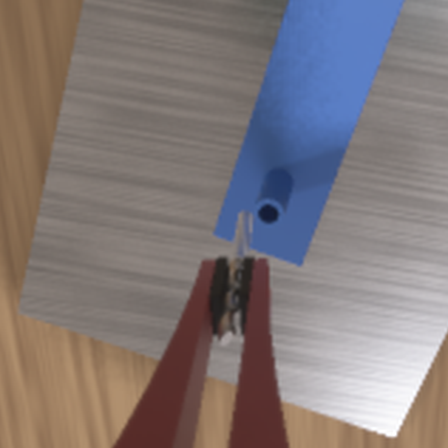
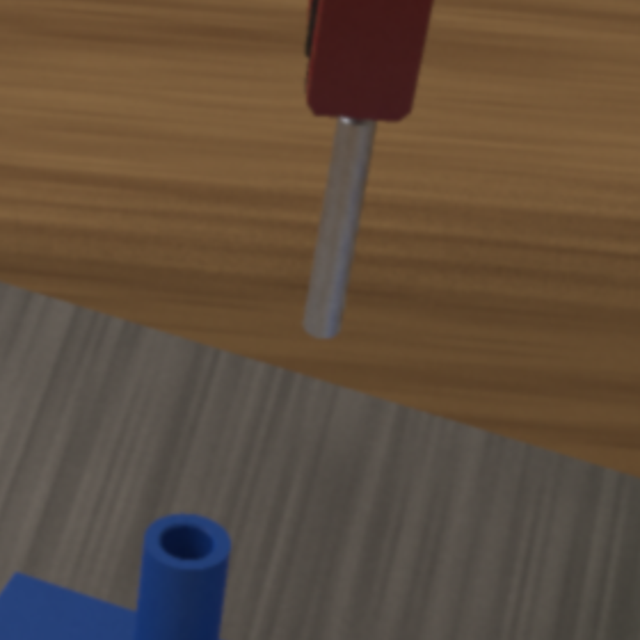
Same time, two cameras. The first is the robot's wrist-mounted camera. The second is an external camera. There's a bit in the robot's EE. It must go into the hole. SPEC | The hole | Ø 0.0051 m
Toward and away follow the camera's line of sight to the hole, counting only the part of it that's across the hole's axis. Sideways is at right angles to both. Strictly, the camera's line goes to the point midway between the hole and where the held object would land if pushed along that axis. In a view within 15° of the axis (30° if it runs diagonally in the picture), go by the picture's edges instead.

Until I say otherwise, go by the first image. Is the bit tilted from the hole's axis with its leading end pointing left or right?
Left
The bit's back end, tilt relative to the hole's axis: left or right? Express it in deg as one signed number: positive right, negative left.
+4
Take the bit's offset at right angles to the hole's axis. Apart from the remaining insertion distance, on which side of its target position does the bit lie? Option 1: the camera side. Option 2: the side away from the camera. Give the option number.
1
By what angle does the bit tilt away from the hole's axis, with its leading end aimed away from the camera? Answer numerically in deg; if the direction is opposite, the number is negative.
+3
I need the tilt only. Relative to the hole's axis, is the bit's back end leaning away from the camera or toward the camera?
Toward
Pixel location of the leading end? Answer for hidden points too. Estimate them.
(246,217)
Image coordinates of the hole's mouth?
(268,214)
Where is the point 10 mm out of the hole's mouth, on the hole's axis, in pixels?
(263,230)
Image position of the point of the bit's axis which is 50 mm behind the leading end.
(228,324)
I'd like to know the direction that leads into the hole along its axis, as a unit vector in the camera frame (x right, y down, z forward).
[0.03, -0.53, 0.85]
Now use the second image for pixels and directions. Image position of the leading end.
(321,328)
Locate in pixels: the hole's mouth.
(187,541)
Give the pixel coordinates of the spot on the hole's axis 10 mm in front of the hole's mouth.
(196,459)
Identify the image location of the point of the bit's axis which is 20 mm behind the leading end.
(351,155)
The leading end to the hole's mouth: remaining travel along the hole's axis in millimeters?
25 mm
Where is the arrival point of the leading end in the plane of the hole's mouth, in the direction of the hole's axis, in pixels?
(291,539)
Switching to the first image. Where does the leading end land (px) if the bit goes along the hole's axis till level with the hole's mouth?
(260,177)
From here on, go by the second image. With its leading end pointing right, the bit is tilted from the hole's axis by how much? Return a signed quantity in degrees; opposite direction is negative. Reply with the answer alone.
-1
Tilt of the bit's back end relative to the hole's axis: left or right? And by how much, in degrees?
Right, 1°
